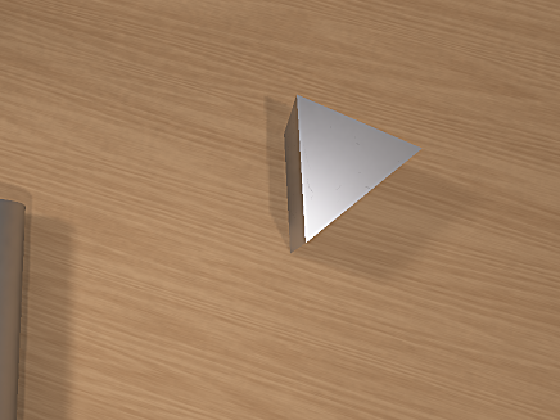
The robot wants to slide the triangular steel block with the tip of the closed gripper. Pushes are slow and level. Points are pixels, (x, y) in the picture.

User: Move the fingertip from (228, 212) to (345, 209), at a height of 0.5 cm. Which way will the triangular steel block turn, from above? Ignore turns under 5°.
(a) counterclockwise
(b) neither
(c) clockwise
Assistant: a
